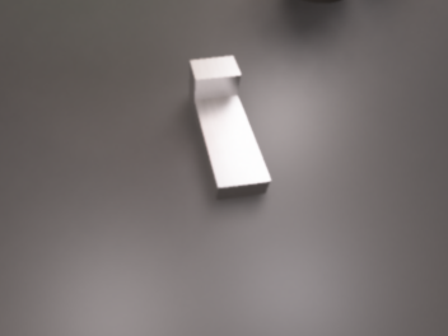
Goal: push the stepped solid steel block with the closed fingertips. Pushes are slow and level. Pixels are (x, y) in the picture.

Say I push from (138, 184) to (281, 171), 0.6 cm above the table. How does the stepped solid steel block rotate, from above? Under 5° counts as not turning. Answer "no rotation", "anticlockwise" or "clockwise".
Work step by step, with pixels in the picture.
In the picture, it goes mostly right.
The center of mass is at (221, 119). Projected to the push's height, it's at (220, 124).
The push's line passes below the center of mass.
Pushing right, below the center of mass, turns it counterclockwise.
Answer: anticlockwise
